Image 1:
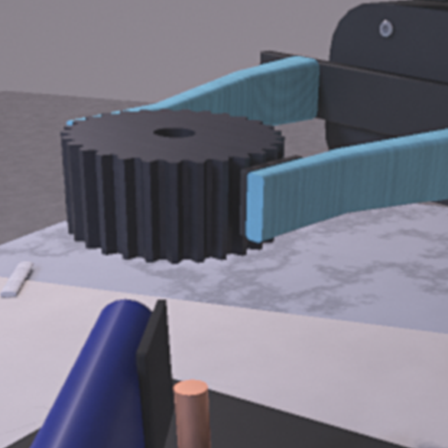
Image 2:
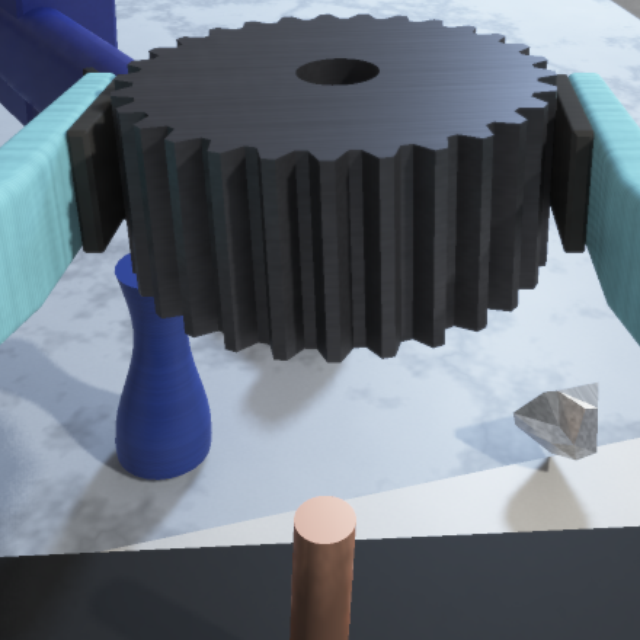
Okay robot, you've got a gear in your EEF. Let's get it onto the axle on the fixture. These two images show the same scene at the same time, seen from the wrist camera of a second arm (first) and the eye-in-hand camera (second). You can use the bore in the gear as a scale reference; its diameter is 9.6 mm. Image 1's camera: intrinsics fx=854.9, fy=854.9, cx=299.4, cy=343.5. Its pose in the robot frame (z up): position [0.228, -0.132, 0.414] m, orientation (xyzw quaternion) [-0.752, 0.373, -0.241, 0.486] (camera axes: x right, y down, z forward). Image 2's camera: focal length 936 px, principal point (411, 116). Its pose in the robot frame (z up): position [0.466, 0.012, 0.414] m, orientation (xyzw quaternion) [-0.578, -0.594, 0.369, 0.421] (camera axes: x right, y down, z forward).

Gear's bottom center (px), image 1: (175, 224)
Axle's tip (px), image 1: (191, 387)
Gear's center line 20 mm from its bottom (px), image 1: (174, 139)
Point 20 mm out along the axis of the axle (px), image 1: (186, 315)
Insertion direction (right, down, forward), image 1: [0.00, 0.91, 0.41]
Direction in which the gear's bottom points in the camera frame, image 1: [-0.05, 0.89, 0.46]
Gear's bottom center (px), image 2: (342, 238)
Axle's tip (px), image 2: (325, 519)
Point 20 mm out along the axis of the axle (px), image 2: (331, 401)
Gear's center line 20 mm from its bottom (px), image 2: (338, 84)
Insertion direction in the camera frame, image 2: [-0.07, 0.93, 0.37]
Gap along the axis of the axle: 43 mm
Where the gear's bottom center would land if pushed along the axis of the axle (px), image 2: (328, 511)
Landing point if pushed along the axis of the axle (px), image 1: (186, 388)

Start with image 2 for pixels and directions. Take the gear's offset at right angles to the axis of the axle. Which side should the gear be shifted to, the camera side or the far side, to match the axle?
The camera side, 1 mm.

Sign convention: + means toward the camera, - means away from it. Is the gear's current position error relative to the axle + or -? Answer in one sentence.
The error is -.

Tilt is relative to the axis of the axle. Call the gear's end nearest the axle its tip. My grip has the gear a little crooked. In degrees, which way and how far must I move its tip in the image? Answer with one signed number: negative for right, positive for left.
4°

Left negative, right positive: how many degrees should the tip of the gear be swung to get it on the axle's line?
-4°

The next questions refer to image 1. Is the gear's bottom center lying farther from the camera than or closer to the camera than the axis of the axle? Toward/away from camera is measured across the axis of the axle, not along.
Closer

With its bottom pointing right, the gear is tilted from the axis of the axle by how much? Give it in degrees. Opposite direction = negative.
-3

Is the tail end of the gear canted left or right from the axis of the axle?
Right
